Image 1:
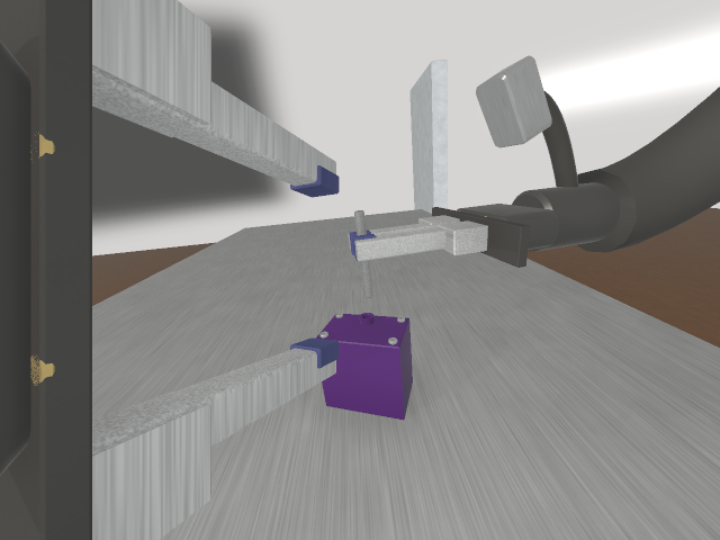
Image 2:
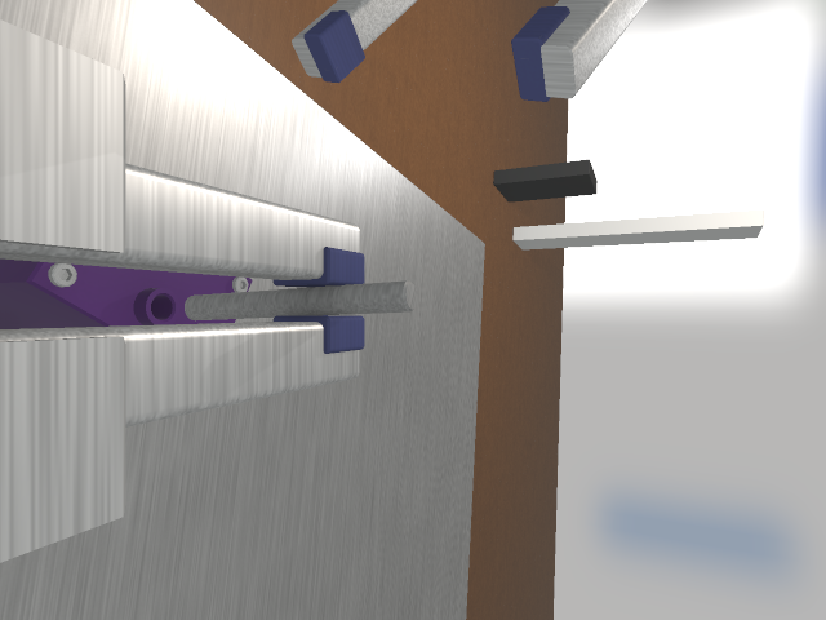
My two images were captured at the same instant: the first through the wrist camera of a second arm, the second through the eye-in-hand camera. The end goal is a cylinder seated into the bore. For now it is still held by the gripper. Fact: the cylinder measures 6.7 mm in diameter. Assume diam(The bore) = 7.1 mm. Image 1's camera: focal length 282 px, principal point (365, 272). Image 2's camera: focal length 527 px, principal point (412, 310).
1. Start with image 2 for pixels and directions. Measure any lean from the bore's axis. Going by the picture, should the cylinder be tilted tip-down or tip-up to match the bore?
tip-up
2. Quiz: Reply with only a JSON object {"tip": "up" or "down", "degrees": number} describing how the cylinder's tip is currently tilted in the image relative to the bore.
{"tip": "down", "degrees": 2}
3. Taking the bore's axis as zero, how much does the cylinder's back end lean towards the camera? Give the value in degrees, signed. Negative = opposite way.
-1
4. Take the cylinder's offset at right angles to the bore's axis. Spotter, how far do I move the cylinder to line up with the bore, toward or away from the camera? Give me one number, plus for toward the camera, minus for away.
-3 mm
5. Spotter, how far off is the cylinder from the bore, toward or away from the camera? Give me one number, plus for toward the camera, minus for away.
+3 mm
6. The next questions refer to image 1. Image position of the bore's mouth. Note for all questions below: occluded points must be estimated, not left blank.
(366, 315)
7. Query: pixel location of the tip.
(368, 296)
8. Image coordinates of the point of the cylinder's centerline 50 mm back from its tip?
(361, 231)
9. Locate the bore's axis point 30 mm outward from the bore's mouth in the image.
(362, 279)
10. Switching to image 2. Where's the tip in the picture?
(193, 308)
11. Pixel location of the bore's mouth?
(163, 307)
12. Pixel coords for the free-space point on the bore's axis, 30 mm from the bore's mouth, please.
(243, 307)
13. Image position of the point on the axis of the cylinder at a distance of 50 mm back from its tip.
(355, 299)
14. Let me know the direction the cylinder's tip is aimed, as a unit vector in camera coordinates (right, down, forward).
[-0.90, 0.04, 0.43]
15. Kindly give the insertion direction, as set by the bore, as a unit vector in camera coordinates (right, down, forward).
[-0.90, 0.00, 0.44]
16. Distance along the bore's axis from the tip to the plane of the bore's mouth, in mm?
16 mm
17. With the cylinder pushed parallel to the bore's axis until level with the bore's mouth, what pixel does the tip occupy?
(152, 308)
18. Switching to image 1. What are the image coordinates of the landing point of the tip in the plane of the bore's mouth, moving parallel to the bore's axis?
(370, 315)
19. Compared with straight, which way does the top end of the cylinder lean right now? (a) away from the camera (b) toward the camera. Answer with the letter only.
b
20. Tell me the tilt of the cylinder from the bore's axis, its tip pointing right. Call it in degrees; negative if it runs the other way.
1
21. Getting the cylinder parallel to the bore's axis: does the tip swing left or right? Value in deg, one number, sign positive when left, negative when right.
1
